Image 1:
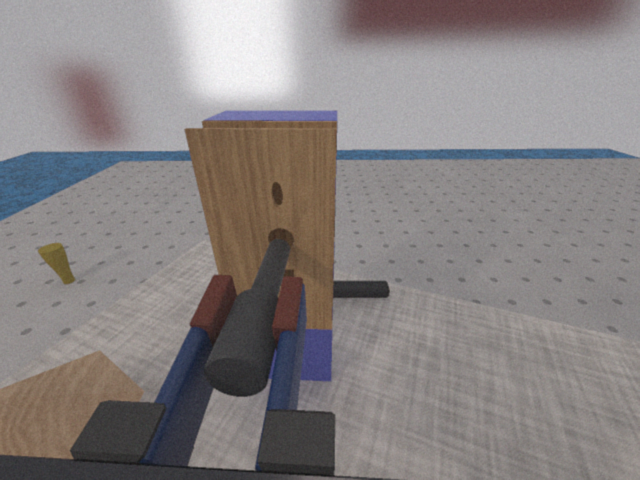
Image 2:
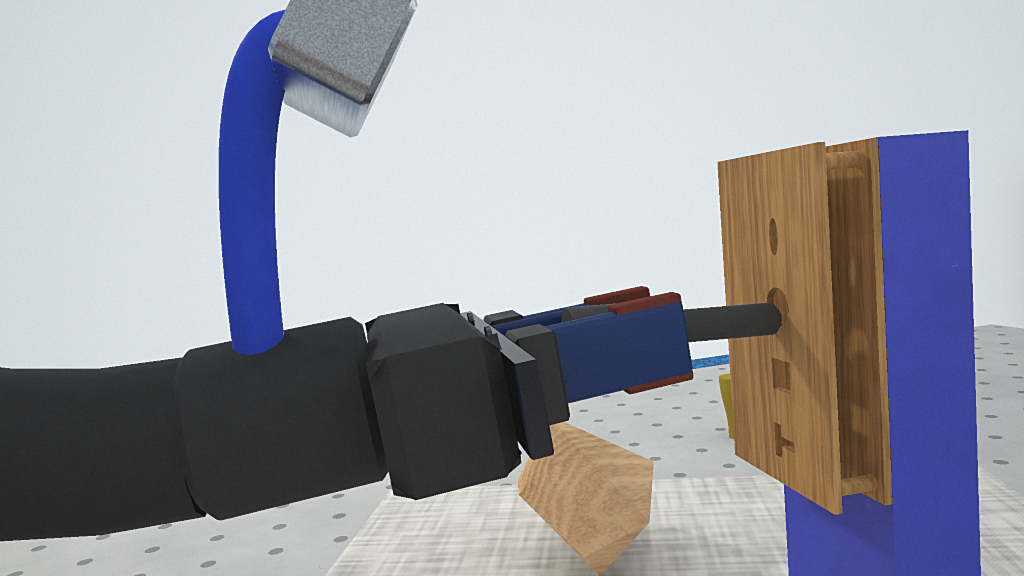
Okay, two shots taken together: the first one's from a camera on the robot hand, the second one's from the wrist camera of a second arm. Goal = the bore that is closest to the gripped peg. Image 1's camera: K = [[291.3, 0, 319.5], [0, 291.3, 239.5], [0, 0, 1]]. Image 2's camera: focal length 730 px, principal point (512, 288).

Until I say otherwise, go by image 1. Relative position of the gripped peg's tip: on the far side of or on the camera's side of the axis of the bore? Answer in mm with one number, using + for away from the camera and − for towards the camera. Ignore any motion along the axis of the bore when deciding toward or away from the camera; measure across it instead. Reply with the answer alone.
4
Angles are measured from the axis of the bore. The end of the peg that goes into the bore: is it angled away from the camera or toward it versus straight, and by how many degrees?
Away from the camera, 2°
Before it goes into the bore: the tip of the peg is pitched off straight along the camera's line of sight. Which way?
Away from the lens
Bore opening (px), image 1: (281, 239)
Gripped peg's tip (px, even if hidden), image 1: (280, 246)
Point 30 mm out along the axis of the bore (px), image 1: (268, 279)
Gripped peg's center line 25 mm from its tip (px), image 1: (269, 277)
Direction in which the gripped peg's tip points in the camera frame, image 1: [0.05, -0.49, 0.87]
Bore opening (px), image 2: (777, 306)
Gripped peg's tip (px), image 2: (775, 318)
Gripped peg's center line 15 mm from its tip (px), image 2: (734, 321)
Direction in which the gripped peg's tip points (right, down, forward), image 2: [0.98, -0.07, 0.20]
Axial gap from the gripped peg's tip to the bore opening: 0 mm
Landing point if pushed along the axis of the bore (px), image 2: (776, 318)
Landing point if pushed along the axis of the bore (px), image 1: (280, 246)
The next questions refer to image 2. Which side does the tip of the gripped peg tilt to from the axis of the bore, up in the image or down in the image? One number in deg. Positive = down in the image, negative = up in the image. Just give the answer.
2
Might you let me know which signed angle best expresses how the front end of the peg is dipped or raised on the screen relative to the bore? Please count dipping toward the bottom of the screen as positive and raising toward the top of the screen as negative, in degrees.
+2°
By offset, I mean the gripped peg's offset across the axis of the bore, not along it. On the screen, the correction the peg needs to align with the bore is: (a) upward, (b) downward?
(a) upward
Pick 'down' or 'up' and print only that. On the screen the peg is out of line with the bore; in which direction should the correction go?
up
